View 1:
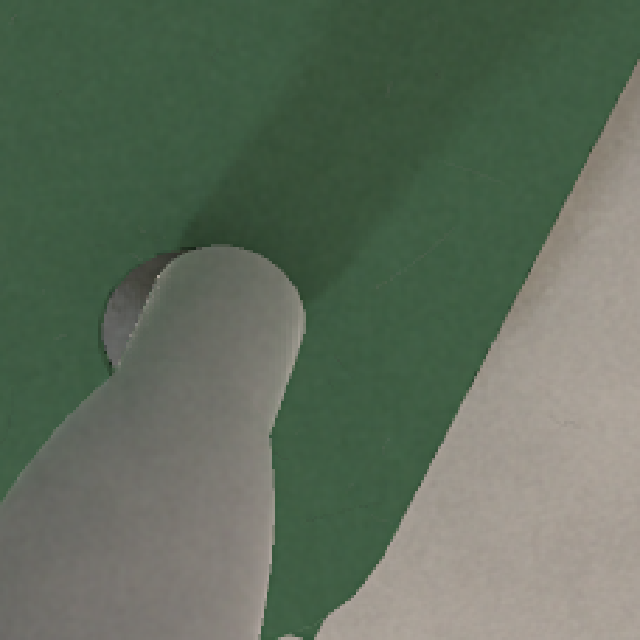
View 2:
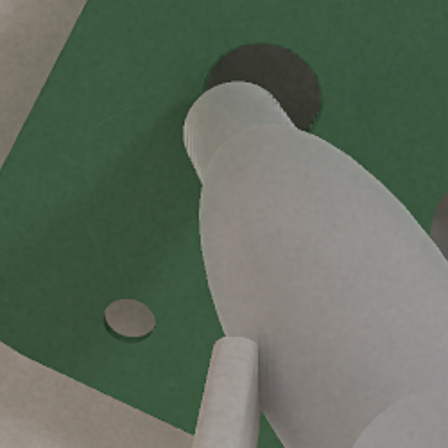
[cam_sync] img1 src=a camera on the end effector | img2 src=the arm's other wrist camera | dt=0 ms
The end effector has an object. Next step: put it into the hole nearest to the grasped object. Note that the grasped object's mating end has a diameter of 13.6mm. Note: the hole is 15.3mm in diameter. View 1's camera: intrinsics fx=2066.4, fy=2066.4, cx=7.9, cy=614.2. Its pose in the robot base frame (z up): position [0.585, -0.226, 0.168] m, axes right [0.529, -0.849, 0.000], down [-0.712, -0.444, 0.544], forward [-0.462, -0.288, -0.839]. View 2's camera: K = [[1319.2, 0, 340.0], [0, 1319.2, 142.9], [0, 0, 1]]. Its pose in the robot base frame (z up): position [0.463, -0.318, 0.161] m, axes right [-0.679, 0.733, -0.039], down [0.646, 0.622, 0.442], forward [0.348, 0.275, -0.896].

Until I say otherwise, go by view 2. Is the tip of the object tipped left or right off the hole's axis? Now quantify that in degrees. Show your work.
Tip at x=233, y=129
50 mm back along its center line: x=335, y=301
If it were straight, that would be at x=176, y=350
The difference has a component of 141.9 px right
At about 10.25 px/mm, that's 141.9 / 10.25 = 13.8 mm
Its rear end leans asin(13.8 / 50) = 16° that way, so its tip points left
Answer: left, 16°
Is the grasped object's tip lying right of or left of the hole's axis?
left
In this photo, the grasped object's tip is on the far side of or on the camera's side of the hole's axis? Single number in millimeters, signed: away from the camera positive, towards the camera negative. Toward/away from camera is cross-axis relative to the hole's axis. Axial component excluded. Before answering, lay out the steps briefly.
View 2: tip at x=233, y=129, hole at x=262, y=98
View 1: tip at x=228, y=311, hole at x=189, y=332
Let g be the gap along the axis, d the offset away from view 2's camera, and s the offset to the right in view 2
s ≈ -2.8 mm
In view 2 it looks 4.8 mm out along the axis: 0.42 g + 0.91 d + 0.02 s = 4.8
In view 1 it looks -1.1 mm out along the axis: 0.43 g - 0.87 d - 0.23 s = -1.1
Solving: g = 3.5 mm, d = 3.7 mm
Answer: 3.7
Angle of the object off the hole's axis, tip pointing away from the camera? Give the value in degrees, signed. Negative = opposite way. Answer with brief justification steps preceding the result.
Tip at x=233, y=129
50 mm back along its center line: x=335, y=301
If it were straight, that would be at x=176, y=350
The difference has a component of 68.5 px towards the camera
At about 8.54 px/mm, that's 68.5 / 8.54 = 8.0 mm
Its rear end leans asin(8.0 / 50) = 9° that way, so its tip points away from the camera
Answer: 9
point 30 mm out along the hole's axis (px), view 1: x=217, y=501
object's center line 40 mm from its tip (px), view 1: x=112, y=606
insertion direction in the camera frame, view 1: [0.00, -0.54, 0.84]
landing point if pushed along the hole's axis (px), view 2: x=236, y=118
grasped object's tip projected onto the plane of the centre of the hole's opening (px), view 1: x=224, y=295
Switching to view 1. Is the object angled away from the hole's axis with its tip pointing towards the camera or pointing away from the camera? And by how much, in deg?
towards, 5°
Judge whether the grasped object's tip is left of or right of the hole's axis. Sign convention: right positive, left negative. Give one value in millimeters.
3.7
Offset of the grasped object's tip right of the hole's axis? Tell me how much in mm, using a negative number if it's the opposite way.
3.7
